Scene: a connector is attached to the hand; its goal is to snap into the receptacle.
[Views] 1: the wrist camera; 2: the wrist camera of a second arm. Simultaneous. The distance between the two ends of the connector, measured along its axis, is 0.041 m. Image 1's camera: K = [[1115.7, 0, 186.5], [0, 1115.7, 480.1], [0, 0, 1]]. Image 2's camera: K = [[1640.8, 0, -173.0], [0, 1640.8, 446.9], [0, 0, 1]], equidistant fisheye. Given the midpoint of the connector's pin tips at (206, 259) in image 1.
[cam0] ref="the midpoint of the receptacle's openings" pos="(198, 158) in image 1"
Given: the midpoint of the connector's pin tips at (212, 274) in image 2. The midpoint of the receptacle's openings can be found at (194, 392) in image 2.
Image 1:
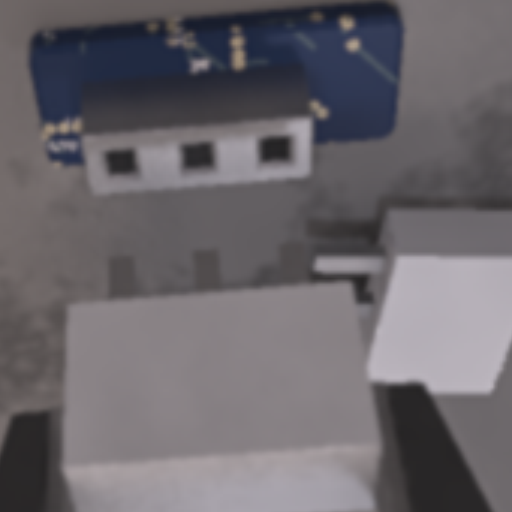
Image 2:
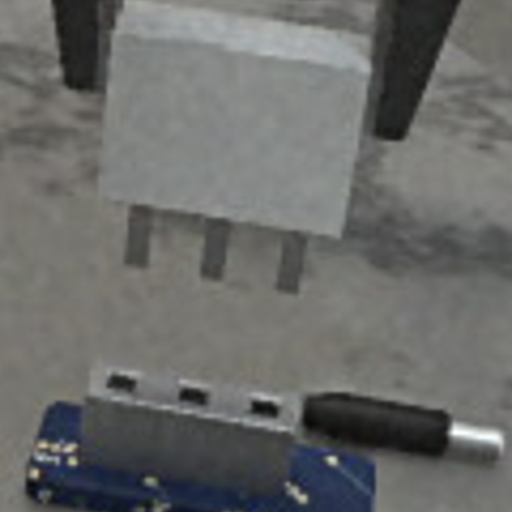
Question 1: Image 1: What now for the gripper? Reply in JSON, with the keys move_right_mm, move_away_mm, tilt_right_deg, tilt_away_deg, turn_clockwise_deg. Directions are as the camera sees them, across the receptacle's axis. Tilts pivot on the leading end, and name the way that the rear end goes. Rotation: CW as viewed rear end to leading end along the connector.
{"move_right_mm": 0.0, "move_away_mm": 0.0, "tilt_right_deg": 0, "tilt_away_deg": 0, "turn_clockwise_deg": 0}
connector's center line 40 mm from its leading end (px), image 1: (223, 484)
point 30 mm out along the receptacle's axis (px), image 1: (209, 295)
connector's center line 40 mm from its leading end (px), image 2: (244, 37)
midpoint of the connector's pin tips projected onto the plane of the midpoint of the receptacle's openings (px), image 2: (194, 392)
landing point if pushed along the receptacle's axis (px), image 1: (198, 158)
